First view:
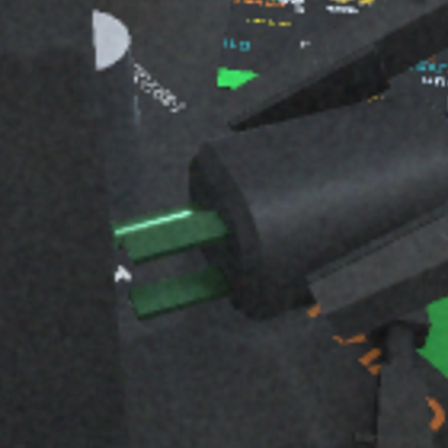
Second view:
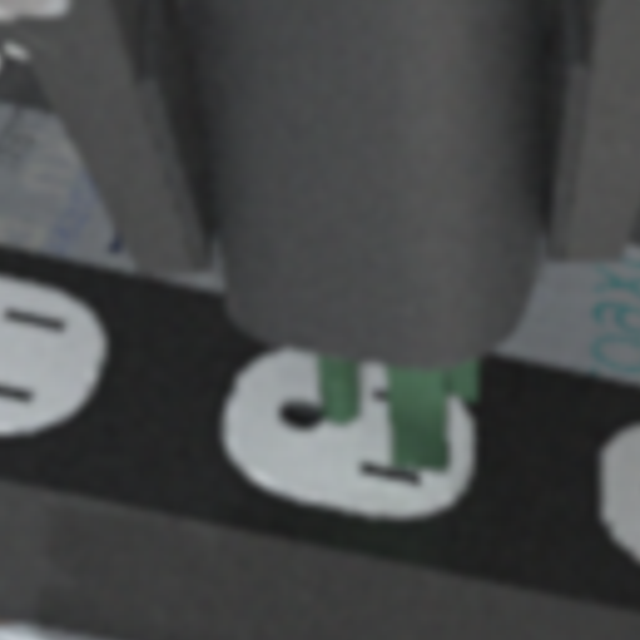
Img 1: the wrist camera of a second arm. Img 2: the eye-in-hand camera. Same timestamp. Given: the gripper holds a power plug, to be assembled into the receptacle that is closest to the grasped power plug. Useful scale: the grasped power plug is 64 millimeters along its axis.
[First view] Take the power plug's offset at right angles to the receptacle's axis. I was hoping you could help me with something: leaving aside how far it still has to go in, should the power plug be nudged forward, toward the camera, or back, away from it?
back
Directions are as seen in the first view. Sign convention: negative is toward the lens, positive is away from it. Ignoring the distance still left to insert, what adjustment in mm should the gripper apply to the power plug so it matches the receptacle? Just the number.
2.9
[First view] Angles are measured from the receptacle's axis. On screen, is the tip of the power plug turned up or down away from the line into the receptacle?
down
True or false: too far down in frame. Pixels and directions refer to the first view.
True
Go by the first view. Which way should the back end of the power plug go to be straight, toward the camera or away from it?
Toward the camera, by 8°.
